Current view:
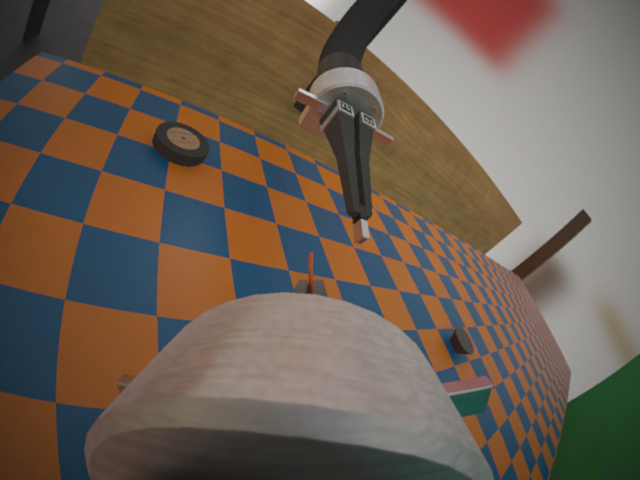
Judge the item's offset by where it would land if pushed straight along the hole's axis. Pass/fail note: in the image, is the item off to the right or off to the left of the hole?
Off to the left
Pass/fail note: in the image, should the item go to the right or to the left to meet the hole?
To the right
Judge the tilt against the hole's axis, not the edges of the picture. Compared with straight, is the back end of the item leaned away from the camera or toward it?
Away from the camera
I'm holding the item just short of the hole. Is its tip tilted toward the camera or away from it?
Toward the camera.
